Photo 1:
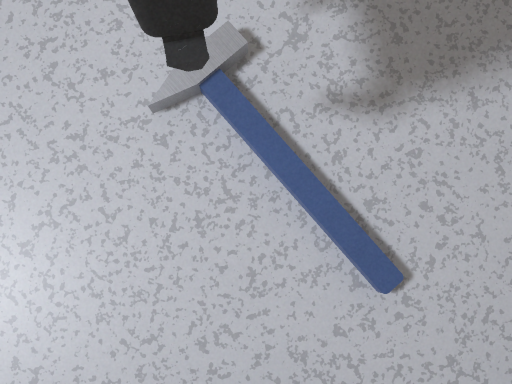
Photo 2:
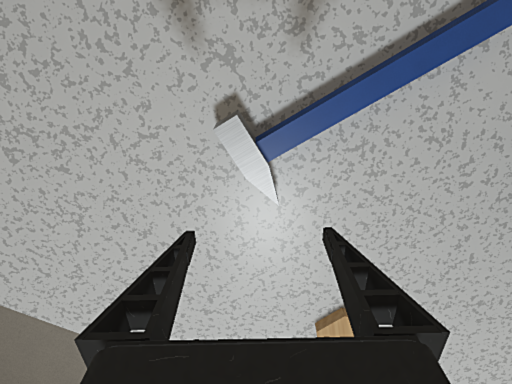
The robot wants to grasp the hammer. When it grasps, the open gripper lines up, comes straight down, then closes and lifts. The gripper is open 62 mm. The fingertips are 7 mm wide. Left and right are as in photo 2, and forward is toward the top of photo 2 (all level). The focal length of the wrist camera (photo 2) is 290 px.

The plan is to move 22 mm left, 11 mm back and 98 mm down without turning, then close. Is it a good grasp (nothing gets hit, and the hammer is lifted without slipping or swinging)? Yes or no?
No
